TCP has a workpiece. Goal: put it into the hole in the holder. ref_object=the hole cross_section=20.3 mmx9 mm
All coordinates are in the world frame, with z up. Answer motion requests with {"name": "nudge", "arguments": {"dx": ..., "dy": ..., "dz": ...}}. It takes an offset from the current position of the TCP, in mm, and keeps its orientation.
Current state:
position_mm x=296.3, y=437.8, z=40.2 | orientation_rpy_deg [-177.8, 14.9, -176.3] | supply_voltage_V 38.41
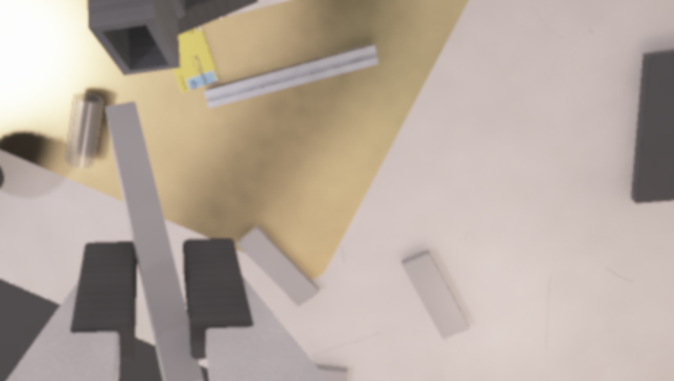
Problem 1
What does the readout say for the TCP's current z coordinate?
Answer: 40.2
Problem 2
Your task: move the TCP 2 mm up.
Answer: {"name": "nudge", "arguments": {"dx": 0.0, "dy": 0.0, "dz": 2.0}}
